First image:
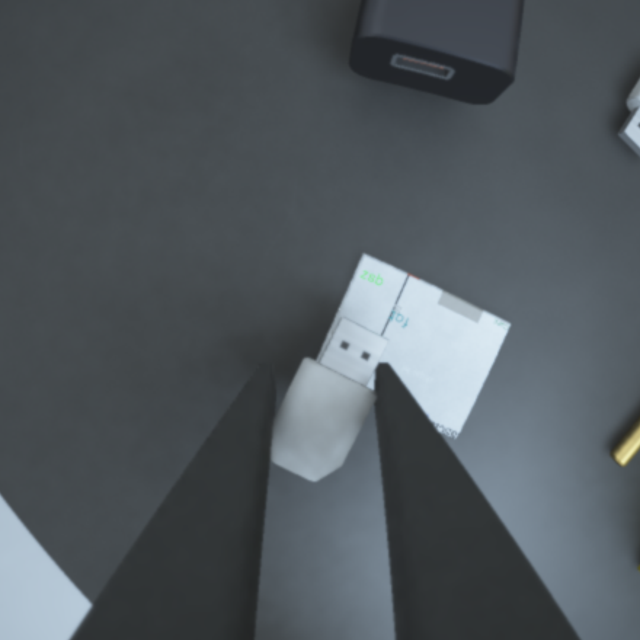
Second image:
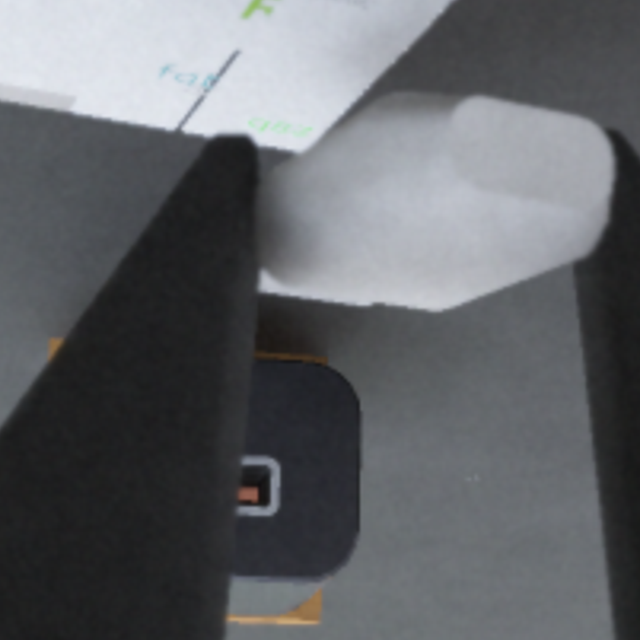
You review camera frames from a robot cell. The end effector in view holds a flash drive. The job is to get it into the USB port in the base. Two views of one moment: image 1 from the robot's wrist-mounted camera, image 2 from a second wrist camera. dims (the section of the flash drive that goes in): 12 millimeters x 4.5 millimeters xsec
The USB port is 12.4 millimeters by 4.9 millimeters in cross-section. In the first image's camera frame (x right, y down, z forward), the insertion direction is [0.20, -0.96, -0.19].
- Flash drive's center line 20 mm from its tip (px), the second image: (411,215)
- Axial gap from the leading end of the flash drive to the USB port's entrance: 63 mm
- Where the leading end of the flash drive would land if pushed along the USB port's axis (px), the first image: (417,74)

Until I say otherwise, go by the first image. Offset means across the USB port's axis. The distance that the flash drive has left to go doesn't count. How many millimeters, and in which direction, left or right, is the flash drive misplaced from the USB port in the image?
1 mm, left
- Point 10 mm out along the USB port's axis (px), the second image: (226,465)

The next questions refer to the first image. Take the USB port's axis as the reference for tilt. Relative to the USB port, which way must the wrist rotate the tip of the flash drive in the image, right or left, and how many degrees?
Left, 14 degrees

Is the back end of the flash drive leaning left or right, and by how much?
Left, 14°
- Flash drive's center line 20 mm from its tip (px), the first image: (326,405)
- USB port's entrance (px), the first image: (422,66)
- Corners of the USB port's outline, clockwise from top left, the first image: (397,56), (450,69), (446,77), (394,64)
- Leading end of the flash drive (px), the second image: (302,270)

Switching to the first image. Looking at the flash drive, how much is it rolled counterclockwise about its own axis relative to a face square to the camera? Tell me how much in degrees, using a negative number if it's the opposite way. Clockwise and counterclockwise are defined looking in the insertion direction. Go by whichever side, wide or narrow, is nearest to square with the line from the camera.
-6

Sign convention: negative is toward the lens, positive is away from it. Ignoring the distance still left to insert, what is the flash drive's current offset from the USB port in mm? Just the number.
5

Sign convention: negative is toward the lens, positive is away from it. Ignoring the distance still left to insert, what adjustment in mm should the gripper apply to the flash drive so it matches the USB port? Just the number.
-5
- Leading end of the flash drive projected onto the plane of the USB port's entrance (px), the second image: (222,441)
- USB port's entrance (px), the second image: (217,483)
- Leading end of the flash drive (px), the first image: (365,328)
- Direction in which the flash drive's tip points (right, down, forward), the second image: [-0.43, 0.23, 0.88]

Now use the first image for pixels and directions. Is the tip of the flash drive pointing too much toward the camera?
No

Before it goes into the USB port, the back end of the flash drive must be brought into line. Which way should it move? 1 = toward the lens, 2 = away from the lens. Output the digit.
2
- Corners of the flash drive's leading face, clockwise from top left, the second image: (235,233), (369,254), (367,307), (231,287)
